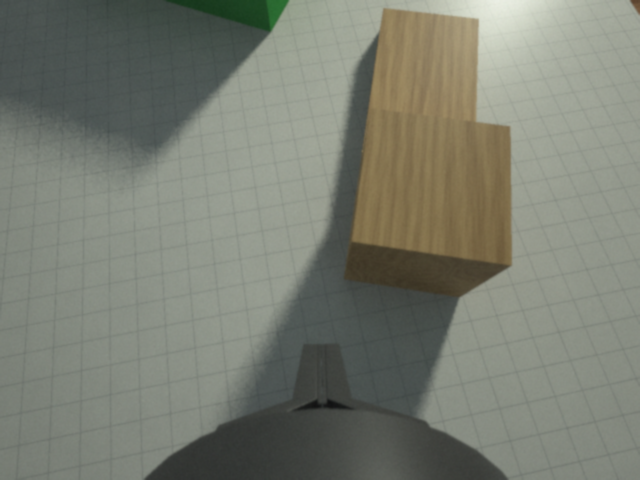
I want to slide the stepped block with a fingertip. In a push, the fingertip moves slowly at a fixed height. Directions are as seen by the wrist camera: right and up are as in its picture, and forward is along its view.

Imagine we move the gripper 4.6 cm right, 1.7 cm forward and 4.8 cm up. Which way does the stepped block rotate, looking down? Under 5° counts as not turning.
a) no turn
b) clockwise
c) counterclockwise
c
